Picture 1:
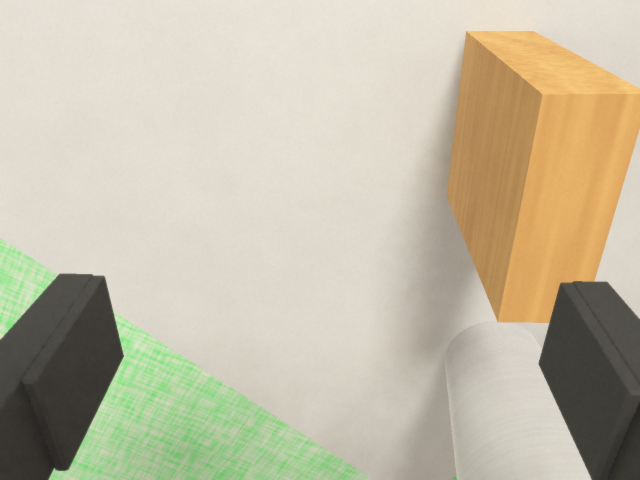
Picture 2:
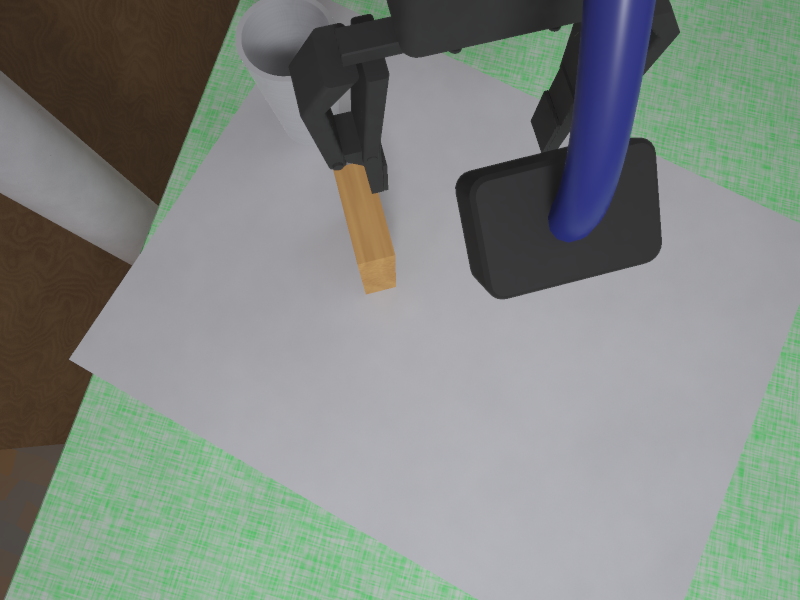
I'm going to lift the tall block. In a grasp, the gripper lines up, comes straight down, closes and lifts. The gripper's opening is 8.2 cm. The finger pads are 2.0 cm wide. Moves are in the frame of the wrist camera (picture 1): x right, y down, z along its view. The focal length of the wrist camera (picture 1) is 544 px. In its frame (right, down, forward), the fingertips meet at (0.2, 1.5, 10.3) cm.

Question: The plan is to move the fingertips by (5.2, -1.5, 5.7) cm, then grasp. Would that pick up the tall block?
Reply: Yes
